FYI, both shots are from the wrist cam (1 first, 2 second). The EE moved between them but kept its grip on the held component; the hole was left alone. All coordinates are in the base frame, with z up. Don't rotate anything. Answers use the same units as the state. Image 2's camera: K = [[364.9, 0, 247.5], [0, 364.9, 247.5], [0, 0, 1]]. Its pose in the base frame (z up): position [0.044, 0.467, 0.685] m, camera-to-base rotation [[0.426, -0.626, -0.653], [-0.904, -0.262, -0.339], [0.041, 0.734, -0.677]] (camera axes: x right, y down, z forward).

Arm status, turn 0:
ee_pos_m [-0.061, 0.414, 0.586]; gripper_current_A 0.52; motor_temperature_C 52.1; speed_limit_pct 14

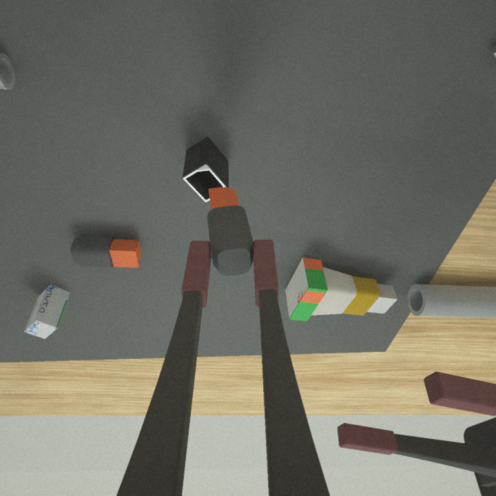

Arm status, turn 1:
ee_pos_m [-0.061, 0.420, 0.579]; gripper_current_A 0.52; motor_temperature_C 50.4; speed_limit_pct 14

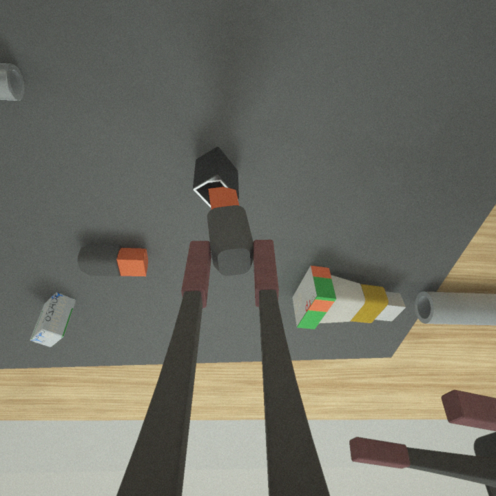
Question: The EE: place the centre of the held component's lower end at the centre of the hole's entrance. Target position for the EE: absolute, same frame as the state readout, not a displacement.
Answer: [-0.067, 0.422, 0.567]
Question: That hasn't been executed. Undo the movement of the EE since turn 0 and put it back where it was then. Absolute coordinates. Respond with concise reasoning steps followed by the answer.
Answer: Now at [-0.061, 0.420, 0.579]
Move by [0.000, -0.006, 0.007]
x: -0.061 + 0.000 = -0.061
y: 0.420 - 0.006 = 0.414
z: 0.579 + 0.007 = 0.586
Answer: [-0.061, 0.414, 0.586]
